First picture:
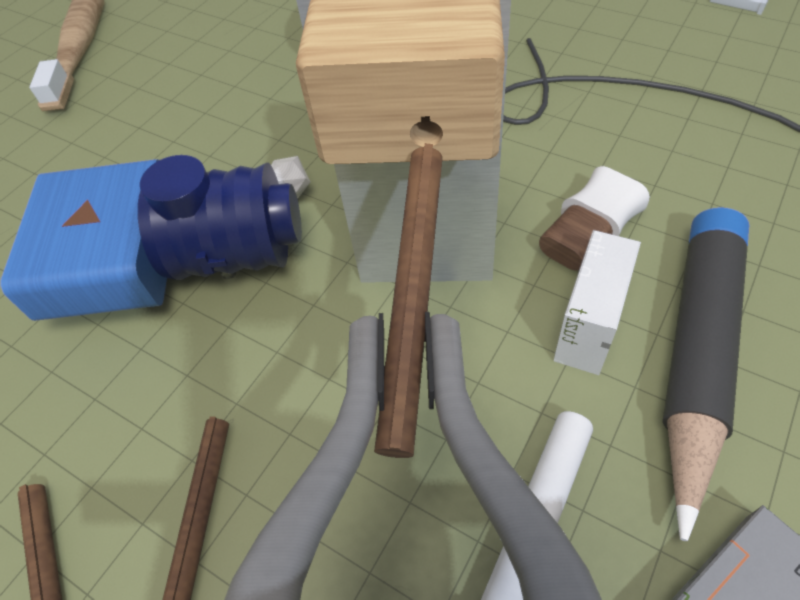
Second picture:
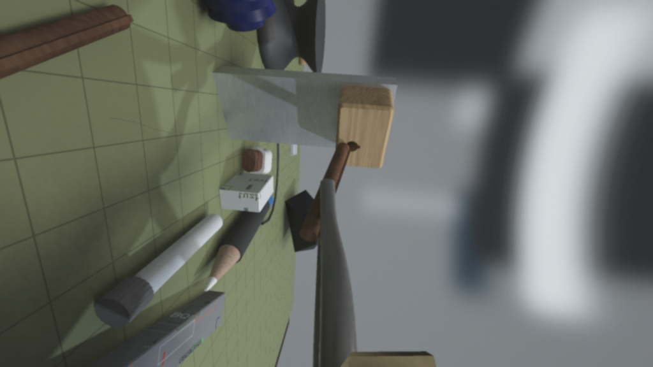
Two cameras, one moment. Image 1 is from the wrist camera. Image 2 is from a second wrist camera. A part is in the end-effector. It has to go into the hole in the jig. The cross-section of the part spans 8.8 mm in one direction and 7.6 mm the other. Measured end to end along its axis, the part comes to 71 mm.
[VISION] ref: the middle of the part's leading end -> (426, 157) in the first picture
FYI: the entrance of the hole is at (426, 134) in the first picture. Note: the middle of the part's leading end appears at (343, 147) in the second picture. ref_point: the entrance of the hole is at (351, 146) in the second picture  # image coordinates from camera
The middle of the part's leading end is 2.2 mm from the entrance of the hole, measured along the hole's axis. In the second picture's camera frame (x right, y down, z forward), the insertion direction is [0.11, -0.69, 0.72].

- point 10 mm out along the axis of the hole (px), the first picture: (425, 163)
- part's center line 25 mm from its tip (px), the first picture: (416, 246)
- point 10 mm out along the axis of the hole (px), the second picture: (351, 156)
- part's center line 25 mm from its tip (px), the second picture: (333, 171)
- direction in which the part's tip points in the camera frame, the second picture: [0.25, -0.61, 0.75]
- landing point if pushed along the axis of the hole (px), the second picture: (343, 145)
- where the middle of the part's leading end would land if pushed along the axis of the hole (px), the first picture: (426, 150)

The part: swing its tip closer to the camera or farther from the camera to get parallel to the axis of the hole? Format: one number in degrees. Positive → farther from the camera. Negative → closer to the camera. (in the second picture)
-4

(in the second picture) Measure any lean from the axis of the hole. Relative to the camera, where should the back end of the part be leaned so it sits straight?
Away from the camera

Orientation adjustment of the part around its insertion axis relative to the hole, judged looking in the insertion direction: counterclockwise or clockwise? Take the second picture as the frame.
counterclockwise

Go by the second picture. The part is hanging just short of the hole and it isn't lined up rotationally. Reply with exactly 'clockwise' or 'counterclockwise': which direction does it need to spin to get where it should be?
counterclockwise

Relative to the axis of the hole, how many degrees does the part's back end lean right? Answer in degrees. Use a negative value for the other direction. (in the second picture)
-8

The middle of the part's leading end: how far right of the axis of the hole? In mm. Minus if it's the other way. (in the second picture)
-5.2

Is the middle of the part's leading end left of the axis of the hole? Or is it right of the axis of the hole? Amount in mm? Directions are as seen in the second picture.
5.2 mm left

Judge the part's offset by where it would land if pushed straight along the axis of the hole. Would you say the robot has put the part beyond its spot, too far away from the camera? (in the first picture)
Yes

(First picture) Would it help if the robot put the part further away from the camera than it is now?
No
